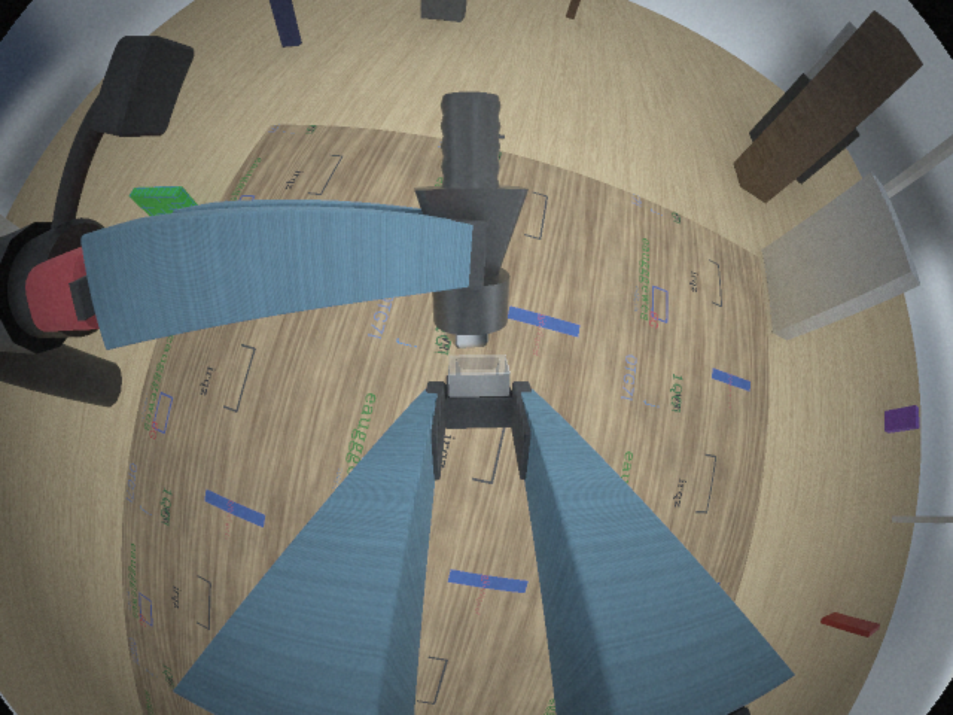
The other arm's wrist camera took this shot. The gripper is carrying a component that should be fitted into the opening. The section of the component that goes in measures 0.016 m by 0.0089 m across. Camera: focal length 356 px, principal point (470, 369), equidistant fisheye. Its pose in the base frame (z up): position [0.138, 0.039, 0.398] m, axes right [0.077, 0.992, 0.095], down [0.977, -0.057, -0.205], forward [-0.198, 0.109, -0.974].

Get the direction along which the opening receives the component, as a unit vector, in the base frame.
[0.76, 0.00, -0.65]
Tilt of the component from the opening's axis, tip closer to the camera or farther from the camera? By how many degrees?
4 degrees farther
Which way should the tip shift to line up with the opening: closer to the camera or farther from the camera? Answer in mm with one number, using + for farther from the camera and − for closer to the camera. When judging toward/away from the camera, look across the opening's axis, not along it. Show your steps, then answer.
Tip at (470, 342), opening at (478, 363)
Gap along the axis ≈ 11.6 mm
Pushed straight in, it lands at (470, 372)
Its miss has a component of 9.3 px closer to the camera
Scale that way ≈ 1.32 px/mm
Offset = 9.3 / 1.32 = 7.0 mm
Answer: 7.0
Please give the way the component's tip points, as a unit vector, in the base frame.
[0.71, 0.01, -0.70]
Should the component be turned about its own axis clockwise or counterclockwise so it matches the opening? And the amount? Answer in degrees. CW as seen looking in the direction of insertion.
8 degrees clockwise
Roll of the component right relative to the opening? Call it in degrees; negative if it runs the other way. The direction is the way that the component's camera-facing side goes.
8
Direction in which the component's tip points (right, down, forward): [0.00, 0.84, 0.55]
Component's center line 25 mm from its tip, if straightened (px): (470, 269)
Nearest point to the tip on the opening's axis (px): (478, 334)
